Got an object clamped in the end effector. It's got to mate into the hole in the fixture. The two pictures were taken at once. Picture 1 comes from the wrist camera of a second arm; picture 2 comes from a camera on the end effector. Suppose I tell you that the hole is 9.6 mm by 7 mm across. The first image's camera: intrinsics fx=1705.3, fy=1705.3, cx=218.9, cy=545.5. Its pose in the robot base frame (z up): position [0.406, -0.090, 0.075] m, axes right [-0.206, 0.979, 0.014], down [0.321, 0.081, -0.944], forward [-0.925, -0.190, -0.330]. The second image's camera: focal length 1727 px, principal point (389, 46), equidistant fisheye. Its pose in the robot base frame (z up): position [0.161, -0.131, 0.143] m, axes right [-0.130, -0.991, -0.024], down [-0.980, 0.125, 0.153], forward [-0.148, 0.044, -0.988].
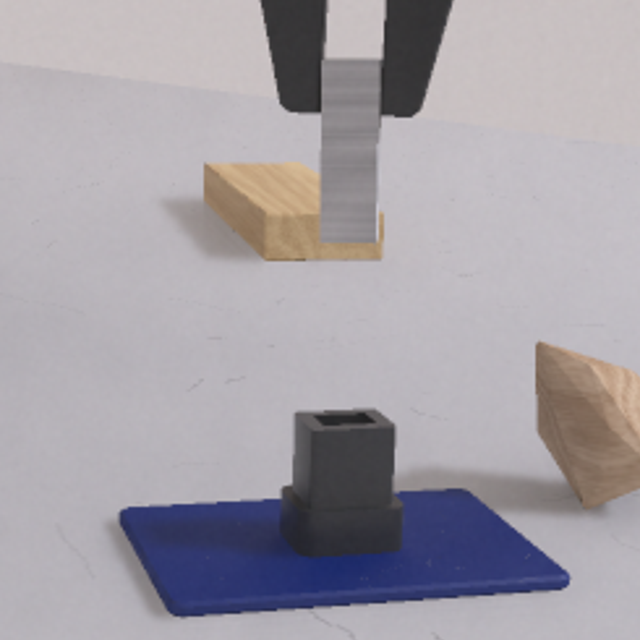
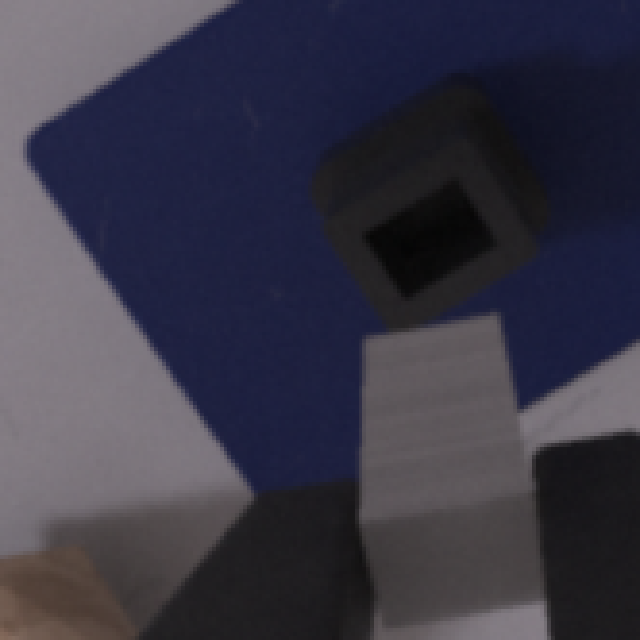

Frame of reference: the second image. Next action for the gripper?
Turn the object 21 degrees counterclockwise, as seen from its rear end. Move the object 0.8 mm left and 1.2 mm towards the camera. Then push it straight in.
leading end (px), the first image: (349, 240)
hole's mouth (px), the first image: (344, 419)
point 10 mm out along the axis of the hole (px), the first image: (346, 362)
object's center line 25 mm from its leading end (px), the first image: (351, 86)
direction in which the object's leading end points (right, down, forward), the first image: [0.01, 0.95, 0.30]
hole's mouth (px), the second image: (430, 239)
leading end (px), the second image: (440, 371)
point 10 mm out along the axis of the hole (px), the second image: (430, 272)
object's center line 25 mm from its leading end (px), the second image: (454, 528)
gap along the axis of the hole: 30.6 mm
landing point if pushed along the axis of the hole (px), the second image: (439, 252)
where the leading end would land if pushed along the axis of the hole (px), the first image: (342, 417)

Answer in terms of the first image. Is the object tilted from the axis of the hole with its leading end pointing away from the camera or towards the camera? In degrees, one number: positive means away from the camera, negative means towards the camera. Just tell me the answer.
-2
